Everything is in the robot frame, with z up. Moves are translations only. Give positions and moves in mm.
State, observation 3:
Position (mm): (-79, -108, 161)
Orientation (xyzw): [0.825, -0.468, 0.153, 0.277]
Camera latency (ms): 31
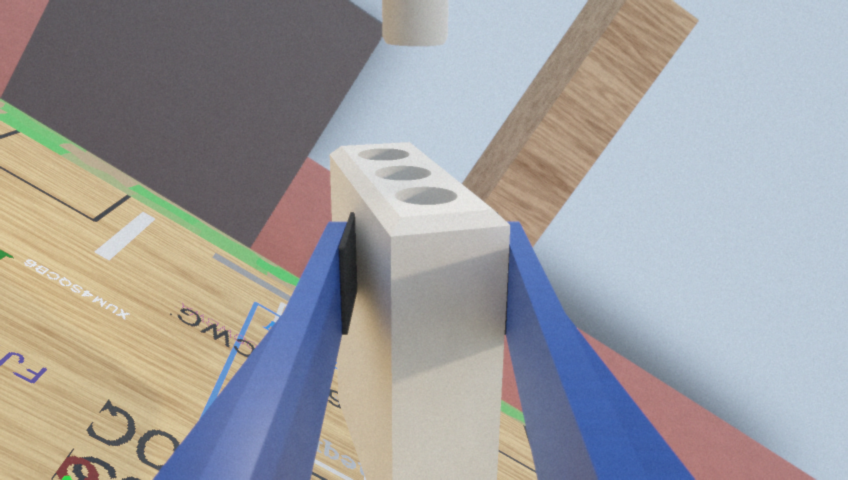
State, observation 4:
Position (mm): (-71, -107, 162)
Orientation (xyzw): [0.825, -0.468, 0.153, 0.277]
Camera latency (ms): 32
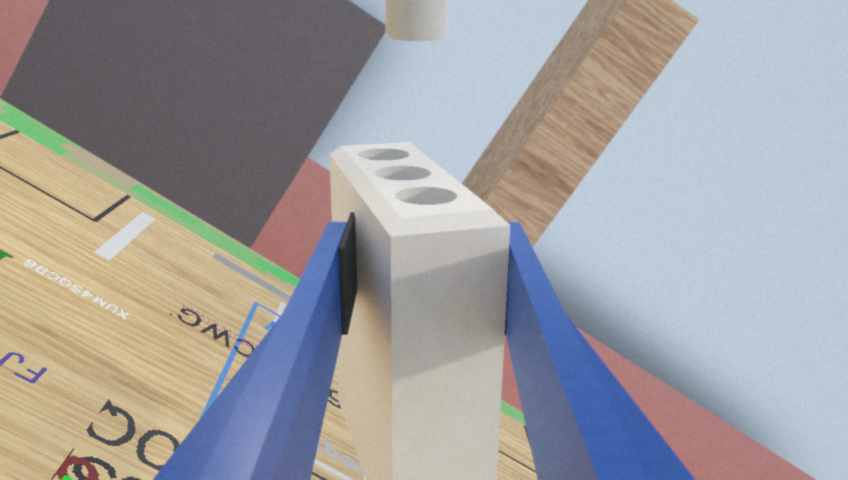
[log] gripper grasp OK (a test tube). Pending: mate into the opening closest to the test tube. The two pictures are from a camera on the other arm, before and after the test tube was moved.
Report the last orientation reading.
[0.825, -0.468, 0.153, 0.277]
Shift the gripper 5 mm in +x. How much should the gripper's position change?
(5, 0, 0)
